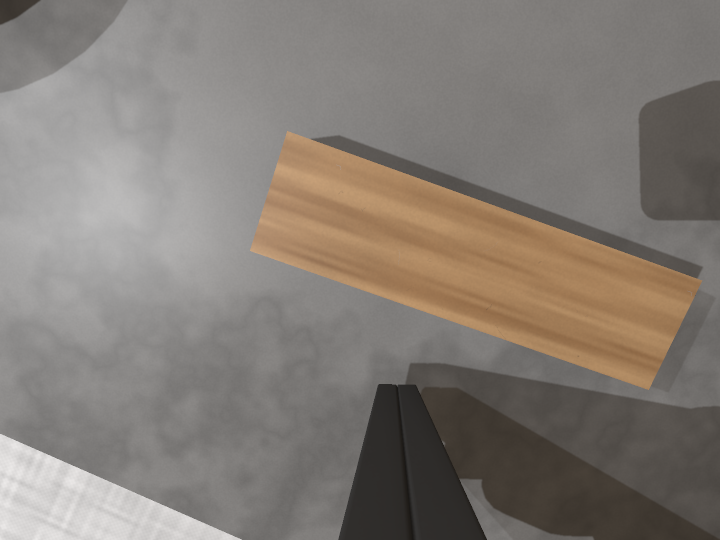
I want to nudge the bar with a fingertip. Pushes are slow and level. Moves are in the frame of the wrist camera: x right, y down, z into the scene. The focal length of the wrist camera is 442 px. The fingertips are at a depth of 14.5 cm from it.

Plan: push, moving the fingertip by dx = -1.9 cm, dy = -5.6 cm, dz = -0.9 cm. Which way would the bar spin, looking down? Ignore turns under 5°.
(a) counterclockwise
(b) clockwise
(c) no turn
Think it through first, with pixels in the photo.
The push goes from (395, 403) to (336, 230).
In the photo, it goes mostly up.
The center of mass is at (467, 260).
The push's line passes left of the center of mass.
Pushing up, left of the center of mass, turns it clockwise.
Answer: b

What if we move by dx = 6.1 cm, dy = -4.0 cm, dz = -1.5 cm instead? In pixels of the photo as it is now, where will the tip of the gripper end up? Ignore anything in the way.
(608, 281)
